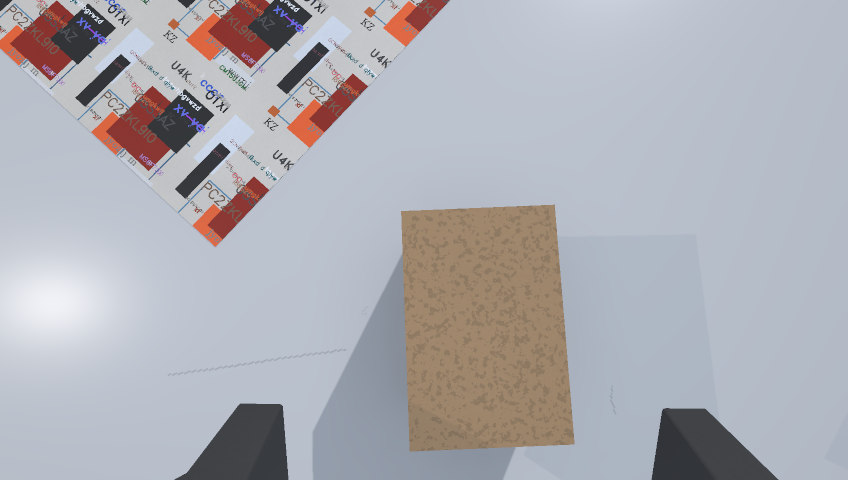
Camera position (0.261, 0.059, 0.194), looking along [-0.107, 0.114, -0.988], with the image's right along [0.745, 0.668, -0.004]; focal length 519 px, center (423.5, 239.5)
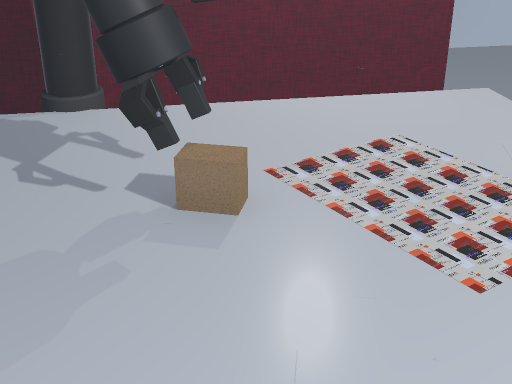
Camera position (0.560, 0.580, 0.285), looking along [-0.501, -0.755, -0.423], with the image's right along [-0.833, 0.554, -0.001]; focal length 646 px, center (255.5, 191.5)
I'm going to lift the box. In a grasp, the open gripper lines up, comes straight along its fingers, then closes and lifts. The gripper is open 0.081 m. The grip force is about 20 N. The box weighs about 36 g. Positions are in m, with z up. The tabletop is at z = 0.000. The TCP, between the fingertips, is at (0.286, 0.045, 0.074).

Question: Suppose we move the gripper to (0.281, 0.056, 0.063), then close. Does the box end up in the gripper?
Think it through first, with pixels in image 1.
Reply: Open fingertips: (316, 385) and (648, 389)
Their height above the table: 0.063 m
Way in: clear.
Between the pads: nothing. They close 0.004 m short of it.
Answer: No

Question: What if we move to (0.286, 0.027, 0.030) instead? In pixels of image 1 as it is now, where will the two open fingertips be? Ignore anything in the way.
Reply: (283, 457) and (554, 461)

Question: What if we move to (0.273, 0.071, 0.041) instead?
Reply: (348, 318) and (626, 321)

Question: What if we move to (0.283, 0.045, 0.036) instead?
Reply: (312, 406) and (588, 409)
